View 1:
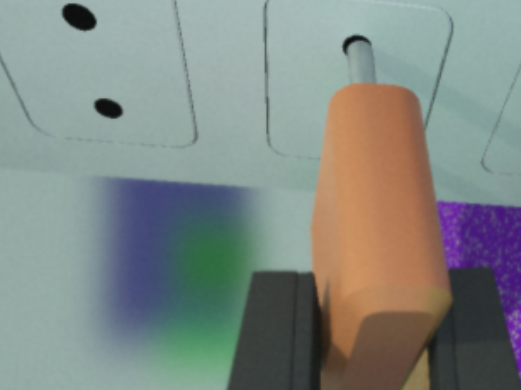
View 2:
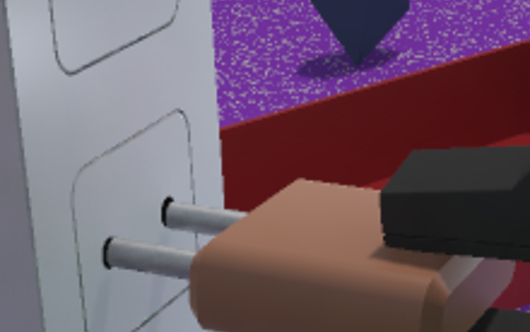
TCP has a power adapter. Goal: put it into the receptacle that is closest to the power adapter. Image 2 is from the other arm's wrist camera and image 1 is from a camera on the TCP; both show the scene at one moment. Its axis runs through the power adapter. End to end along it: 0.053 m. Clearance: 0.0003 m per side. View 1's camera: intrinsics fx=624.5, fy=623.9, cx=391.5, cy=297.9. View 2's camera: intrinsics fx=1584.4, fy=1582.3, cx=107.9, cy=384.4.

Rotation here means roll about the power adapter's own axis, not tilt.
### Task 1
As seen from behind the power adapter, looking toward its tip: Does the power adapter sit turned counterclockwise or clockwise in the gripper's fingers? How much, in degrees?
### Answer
clockwise, 10°
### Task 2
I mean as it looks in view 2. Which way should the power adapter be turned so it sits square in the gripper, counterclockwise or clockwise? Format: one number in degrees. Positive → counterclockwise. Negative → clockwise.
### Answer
+10
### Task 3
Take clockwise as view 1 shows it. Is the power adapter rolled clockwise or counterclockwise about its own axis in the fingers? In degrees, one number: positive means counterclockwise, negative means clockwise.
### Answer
-10
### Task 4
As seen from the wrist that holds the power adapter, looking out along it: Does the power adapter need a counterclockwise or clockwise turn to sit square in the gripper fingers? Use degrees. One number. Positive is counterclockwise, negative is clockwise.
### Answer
+10
